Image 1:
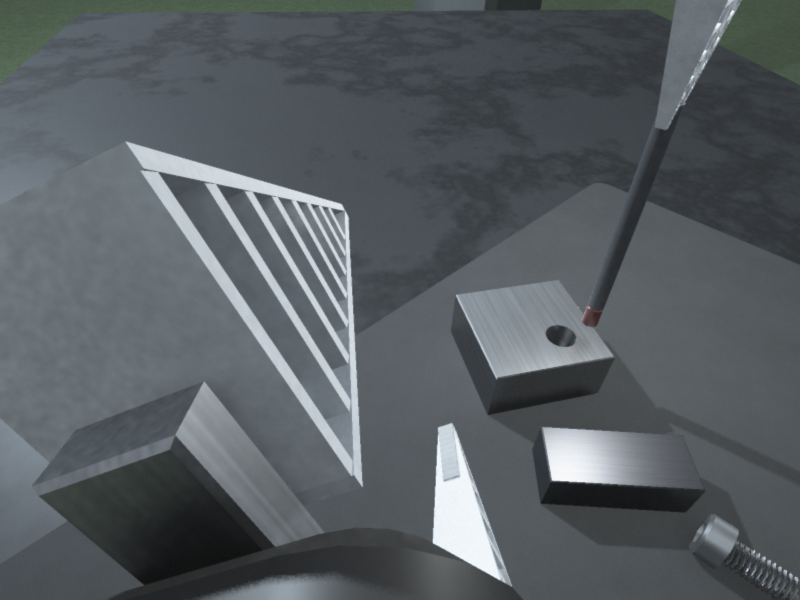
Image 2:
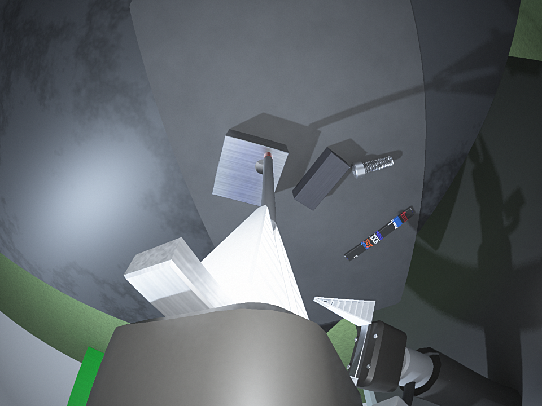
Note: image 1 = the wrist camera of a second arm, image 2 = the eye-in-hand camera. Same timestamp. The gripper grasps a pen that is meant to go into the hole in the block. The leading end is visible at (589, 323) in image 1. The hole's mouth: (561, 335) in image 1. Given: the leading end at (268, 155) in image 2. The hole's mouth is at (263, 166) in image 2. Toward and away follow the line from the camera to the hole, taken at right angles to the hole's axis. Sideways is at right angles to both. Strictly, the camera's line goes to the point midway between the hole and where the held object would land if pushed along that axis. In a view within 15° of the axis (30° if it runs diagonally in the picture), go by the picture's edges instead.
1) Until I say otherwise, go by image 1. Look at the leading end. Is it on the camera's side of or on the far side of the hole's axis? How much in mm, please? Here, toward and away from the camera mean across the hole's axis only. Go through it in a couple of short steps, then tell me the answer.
Image 1: leading end at (589, 323), hole at (561, 335)
Image 2: leading end at (268, 155), hole at (263, 166)
Let g be the gap along the axis, d the offset away from image 1's camera, and s the offset to the right in image 1
s ≈ 10.5 mm
In image 1 it looks 10.5 mm out along the axis: 0.73 g + 0.68 d - 0.02 s = 10.5
In image 2 it looks -10.0 mm out along the axis: 0.36 g - 0.8 d - 0.48 s = -10.0
Solving: g = 6.3 mm, d = 9.0 mm
Answer: far side, 9.0 mm
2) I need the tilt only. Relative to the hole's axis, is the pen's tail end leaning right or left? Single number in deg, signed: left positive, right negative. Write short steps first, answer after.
Leading end at (589, 323)
50 mm back along its center line: (620, 240)
If it were straight, that would be at (622, 241)
The difference has a component of 1.8 px left
At about 2.44 px/mm, that's 1.8 / 2.44 = 0.7 mm
Its tail end leans asin(0.7 / 50) = 1° that way, so its leading end points right
Answer: 1
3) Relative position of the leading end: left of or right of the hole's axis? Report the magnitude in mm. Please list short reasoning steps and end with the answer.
Leading end at (589, 323), hole at (561, 335)
Gap along the axis ≈ 6.3 mm
Pushed straight in, it lands at (585, 332)
Its miss has a component of 21.7 px right
Scale that way ≈ 2.06 px/mm
Offset = 21.7 / 2.06 = 10.5 mm
Answer: right, 10.5 mm
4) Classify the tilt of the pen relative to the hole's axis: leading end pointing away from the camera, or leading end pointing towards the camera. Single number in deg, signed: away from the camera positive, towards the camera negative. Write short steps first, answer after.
If it were straight, the pen would be seen about 50° from end-on
It's seen about 51° from end-on
Its tail end leans 51 - 50 = 1° away from the camera, so its leading end points towards the camera
Answer: -1
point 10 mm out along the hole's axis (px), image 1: (566, 321)
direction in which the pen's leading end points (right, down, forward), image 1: [-0.03, 0.74, 0.68]
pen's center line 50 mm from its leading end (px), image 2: (268, 177)
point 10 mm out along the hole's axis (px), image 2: (263, 170)
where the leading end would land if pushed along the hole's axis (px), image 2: (267, 153)
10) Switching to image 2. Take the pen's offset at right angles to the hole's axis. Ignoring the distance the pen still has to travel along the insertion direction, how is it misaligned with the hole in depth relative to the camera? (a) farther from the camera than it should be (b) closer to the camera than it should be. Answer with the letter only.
b
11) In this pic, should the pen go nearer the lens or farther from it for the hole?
Farther
